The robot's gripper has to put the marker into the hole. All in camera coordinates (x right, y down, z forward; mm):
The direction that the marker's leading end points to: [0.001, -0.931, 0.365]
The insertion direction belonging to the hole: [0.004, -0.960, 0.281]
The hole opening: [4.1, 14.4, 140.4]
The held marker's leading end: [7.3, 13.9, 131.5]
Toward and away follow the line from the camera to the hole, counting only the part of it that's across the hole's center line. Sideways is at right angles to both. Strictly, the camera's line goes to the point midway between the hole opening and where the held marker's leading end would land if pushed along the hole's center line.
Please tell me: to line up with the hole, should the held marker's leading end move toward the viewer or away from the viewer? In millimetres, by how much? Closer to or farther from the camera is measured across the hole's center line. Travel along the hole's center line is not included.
8.5 mm away

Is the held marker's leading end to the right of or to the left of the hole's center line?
right

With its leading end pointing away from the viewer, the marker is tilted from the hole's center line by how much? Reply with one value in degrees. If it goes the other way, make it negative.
5
